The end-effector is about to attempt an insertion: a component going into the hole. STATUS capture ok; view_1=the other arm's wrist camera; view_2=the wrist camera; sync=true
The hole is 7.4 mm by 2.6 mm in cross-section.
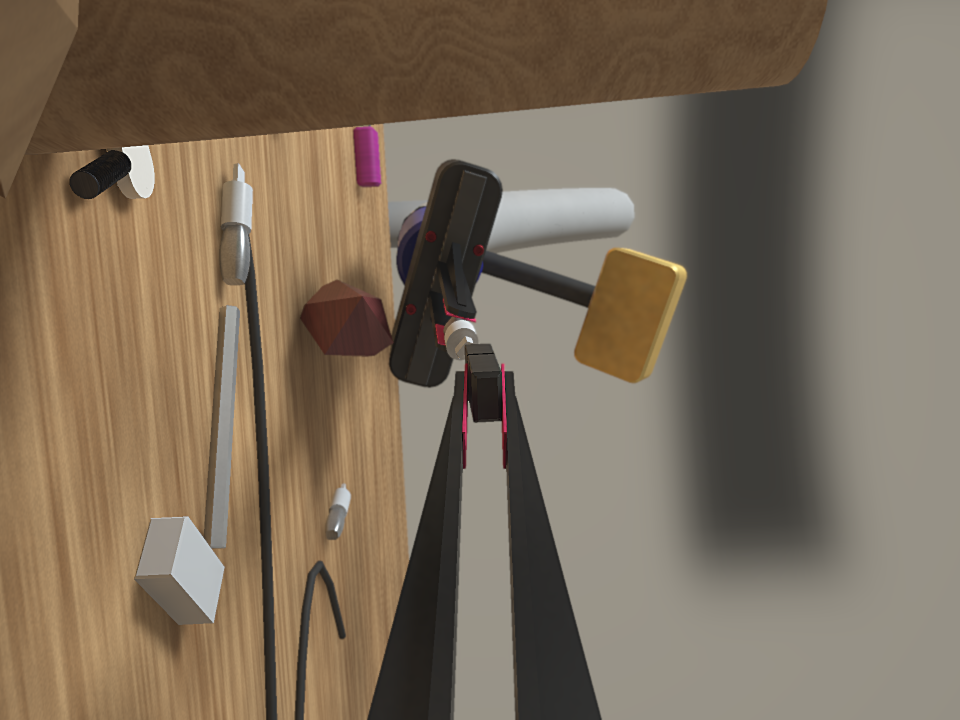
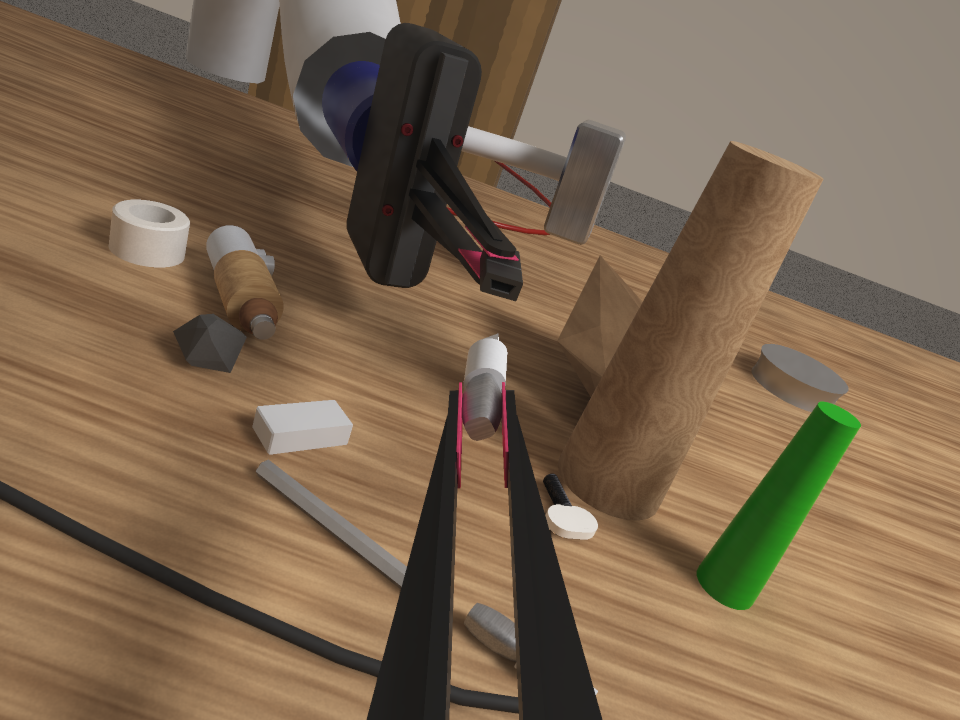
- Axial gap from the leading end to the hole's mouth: 30.0 mm
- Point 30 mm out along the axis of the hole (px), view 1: x=469, y=336
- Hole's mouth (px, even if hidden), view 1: x=478, y=366
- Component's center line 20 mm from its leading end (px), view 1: x=460, y=336

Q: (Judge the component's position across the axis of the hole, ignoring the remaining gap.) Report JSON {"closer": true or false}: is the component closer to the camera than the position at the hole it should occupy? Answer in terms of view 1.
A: {"closer": false}

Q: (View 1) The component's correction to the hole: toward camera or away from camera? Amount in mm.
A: Toward camera, 3.3 mm.
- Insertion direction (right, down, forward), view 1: [0.09, 0.29, -0.95]
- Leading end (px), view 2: x=489, y=339
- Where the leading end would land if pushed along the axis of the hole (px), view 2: x=487, y=288
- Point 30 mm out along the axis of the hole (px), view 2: x=504, y=337
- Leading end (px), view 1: x=463, y=349
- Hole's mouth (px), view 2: x=501, y=287

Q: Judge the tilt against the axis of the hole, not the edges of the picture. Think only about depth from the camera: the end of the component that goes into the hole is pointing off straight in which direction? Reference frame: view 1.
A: Toward the camera

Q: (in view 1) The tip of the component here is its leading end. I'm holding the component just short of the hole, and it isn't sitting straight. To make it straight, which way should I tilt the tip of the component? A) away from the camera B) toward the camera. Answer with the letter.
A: A
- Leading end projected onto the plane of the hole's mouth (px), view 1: x=471, y=381
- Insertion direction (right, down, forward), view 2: [-0.01, -0.54, 0.84]

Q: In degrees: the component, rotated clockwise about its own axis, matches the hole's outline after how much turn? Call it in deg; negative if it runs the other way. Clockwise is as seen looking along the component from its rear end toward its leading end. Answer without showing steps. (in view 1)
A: 42

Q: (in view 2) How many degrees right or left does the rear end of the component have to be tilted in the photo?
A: 4° right.

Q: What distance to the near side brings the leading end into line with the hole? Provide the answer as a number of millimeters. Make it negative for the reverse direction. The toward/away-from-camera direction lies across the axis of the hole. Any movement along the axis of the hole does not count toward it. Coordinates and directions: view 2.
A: 0.4
